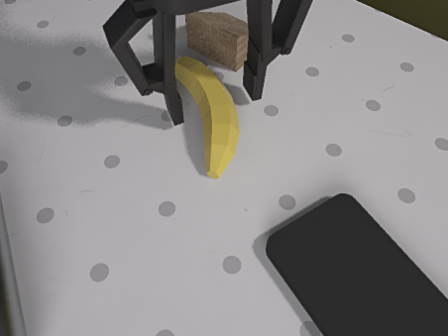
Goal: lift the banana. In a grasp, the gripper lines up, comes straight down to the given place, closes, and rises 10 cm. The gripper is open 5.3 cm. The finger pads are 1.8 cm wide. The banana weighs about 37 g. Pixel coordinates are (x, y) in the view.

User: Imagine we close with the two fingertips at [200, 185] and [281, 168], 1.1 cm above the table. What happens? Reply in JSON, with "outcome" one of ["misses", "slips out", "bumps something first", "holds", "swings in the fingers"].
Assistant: {"outcome": "misses"}
